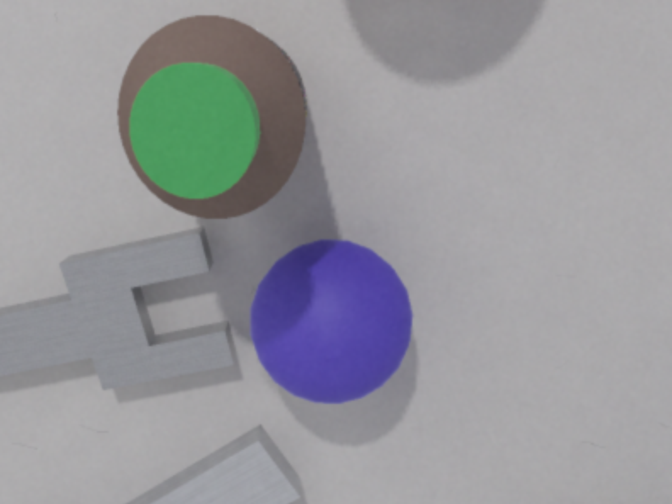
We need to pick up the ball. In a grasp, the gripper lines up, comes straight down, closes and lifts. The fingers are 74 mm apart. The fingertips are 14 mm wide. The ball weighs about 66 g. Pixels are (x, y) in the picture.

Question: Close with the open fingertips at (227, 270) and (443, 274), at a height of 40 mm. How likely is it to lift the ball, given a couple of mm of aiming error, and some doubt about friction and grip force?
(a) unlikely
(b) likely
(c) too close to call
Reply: c
